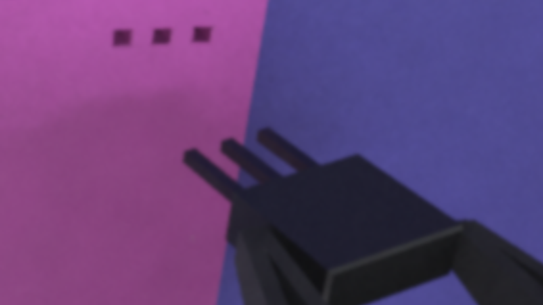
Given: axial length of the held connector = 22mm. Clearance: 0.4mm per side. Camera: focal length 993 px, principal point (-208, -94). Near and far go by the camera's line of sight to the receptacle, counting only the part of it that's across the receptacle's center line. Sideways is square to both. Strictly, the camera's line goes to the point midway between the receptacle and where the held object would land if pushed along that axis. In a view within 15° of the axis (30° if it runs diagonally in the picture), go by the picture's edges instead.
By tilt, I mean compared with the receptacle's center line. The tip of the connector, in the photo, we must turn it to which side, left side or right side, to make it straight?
right
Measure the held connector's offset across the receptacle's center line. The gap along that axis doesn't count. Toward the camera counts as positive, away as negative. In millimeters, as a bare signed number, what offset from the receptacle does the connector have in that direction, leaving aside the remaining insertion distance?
-3
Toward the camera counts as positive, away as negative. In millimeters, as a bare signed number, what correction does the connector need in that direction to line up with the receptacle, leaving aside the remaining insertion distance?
3
